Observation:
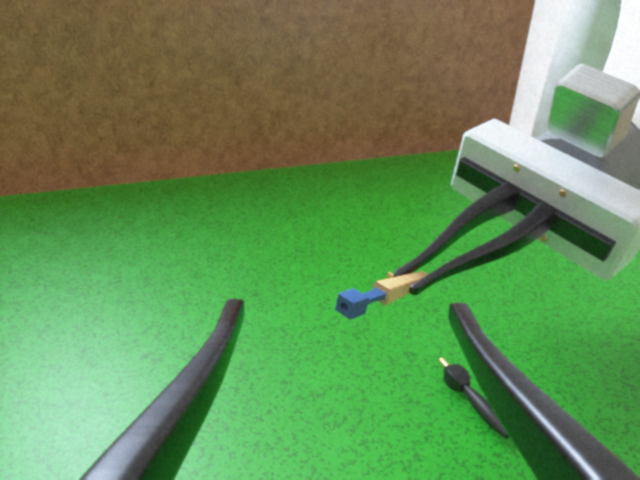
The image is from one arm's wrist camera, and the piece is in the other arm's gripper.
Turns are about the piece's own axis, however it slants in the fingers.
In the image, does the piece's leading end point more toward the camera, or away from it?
toward
